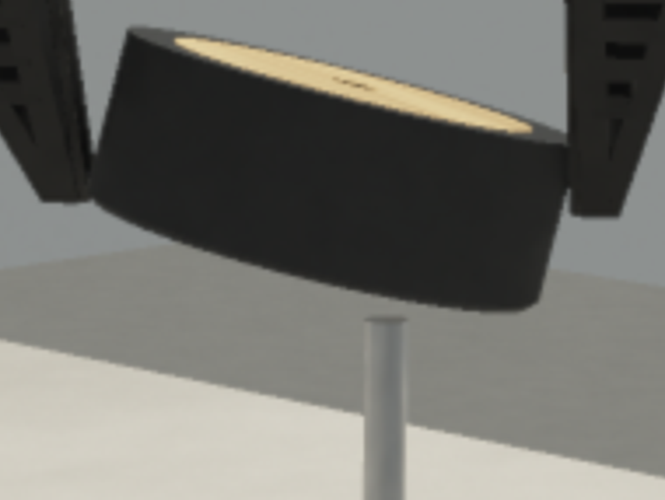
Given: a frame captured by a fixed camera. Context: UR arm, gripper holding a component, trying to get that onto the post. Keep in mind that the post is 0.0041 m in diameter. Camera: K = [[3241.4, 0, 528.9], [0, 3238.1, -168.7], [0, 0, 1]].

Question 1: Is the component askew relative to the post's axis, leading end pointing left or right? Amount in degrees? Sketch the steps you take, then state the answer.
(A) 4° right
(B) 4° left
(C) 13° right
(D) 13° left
Leading end at (311, 250)
10 mm back along its center line: (337, 149)
If it were straight, that would be at (313, 146)
The difference has a component of 24.4 px right
At about 10.52 px/mm, that's 24.4 / 10.52 = 2.3 mm
Its tail end leans asin(2.3 / 10) = 13° that way, so its leading end points left
Answer: D
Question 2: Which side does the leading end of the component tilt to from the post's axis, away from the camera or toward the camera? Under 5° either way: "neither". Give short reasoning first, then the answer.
If it were straight, the component would be seen about 81° from end-on
It's seen about 83° from end-on
Its tail end leans 83 - 81 = 2° away from the camera, so its leading end points toward the camera
Answer: neither
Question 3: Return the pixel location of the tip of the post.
(387, 319)
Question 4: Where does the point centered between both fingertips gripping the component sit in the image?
(331, 195)
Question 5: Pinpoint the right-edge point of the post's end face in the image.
(408, 319)
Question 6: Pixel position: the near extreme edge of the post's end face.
(387, 323)
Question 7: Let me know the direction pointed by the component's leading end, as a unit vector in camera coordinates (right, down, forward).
[-0.25, 0.97, -0.02]
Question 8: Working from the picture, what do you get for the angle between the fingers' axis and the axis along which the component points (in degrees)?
42
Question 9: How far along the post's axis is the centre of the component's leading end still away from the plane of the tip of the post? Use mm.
6.2 mm
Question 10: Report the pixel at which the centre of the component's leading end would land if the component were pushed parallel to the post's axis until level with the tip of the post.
(310, 315)
